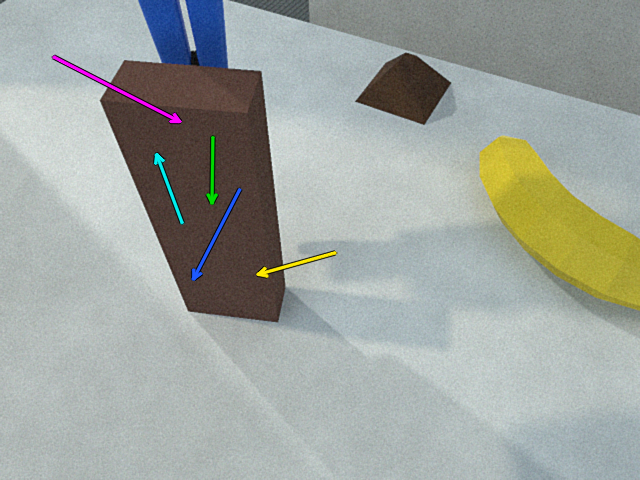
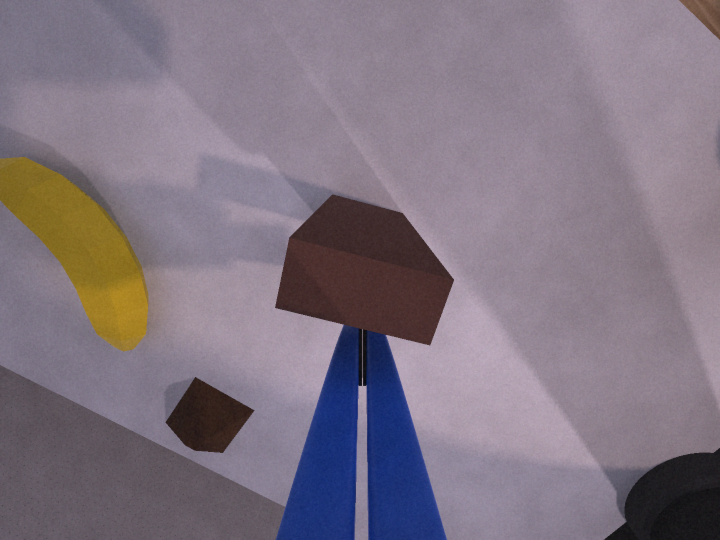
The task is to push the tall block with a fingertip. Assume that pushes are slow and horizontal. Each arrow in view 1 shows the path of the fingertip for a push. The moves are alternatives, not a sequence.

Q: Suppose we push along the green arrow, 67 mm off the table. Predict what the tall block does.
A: It starts to tip over.

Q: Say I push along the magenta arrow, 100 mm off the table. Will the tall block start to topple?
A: Yes
